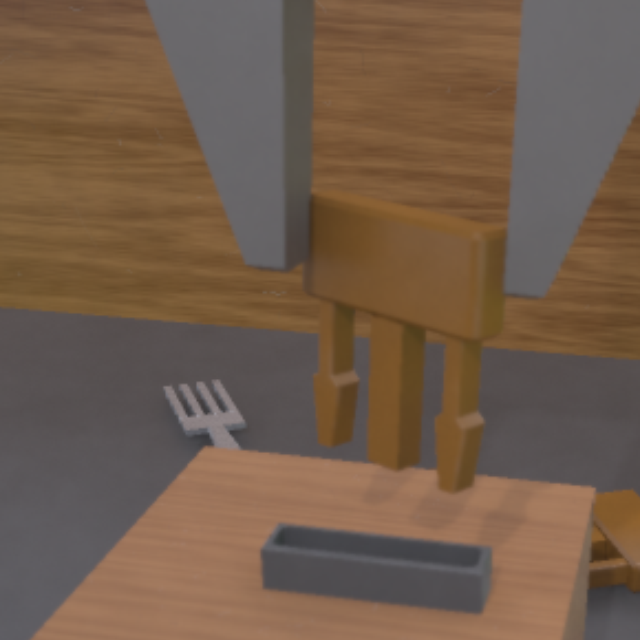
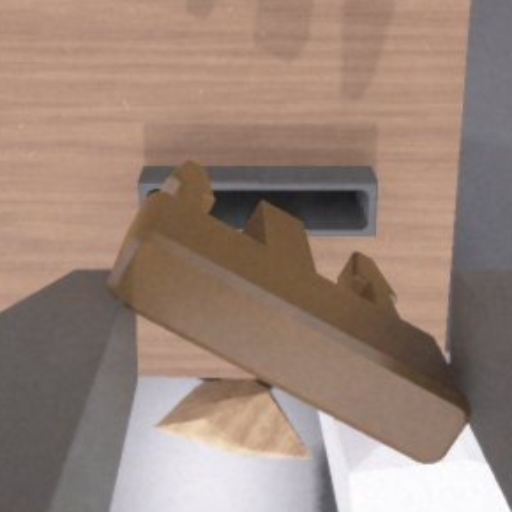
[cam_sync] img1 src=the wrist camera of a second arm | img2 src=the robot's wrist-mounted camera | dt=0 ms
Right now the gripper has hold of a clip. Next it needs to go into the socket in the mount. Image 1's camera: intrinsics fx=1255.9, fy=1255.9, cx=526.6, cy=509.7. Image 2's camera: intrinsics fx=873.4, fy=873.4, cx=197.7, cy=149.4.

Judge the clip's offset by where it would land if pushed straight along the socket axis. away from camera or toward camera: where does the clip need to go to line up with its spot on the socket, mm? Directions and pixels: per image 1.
toward camera, 2.6 mm
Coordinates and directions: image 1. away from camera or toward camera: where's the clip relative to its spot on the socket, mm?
away from camera, 2.6 mm
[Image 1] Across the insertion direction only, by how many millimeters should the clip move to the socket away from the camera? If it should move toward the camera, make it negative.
-2.6 mm
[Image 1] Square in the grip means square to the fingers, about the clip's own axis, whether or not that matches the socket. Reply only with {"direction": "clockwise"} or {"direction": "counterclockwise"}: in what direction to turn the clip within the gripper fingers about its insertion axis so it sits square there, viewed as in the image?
{"direction": "counterclockwise"}
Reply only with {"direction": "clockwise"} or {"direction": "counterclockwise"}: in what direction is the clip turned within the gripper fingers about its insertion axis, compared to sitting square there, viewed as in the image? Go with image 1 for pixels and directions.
{"direction": "clockwise"}
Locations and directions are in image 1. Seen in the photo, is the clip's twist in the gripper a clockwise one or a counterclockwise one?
It's a clockwise twist.
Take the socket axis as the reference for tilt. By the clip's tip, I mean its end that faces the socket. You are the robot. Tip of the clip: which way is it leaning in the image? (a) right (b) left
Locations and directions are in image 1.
b
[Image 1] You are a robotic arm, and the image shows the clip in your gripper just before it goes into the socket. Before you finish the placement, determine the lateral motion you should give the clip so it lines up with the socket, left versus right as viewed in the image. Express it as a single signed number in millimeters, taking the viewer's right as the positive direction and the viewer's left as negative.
-3.1 mm
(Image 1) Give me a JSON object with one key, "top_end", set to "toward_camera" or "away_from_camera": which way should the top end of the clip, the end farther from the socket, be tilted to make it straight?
{"top_end": "toward_camera"}
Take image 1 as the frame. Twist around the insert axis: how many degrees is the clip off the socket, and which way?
29°, clockwise
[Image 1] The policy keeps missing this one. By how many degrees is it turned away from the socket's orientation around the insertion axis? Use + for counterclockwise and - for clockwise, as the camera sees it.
-29°
